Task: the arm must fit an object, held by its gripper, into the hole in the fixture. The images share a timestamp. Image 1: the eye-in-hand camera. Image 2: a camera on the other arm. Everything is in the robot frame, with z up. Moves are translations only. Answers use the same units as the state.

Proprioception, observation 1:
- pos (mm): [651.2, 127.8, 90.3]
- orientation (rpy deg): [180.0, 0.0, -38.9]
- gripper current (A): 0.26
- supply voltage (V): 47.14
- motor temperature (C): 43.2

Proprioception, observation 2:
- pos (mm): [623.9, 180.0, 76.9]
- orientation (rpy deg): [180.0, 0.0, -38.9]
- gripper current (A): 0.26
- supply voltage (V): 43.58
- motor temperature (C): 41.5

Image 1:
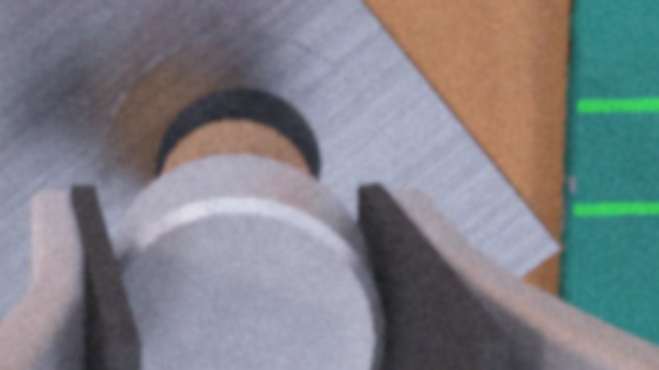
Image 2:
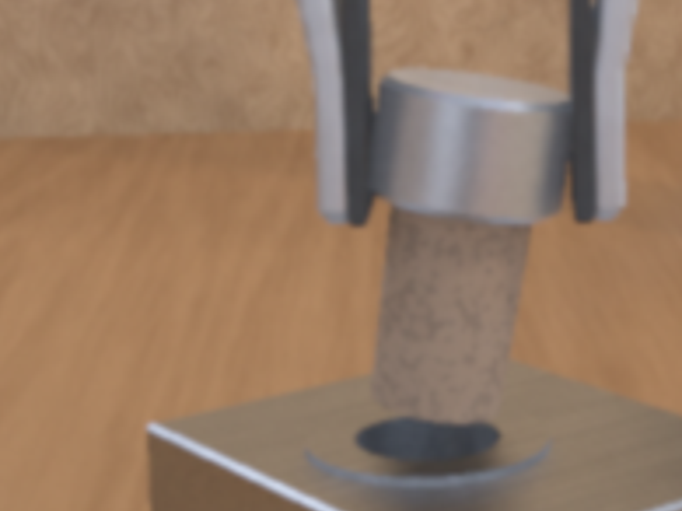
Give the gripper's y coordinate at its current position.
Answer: 180.0 mm

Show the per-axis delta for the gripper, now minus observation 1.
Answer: [-27.3, 52.2, -13.4]

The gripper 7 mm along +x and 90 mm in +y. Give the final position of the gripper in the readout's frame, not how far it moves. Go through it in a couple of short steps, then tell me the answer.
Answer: Now at [623.9, 180.0, 76.9]
Move by [7.0, 90.0, 0.0]
x: 623.9 + 7.0 = 630.9
y: 180.0 + 90.0 = 270.0
z: 76.9 + 0.0 = 76.9
Final answer: [630.9, 270.0, 76.9]
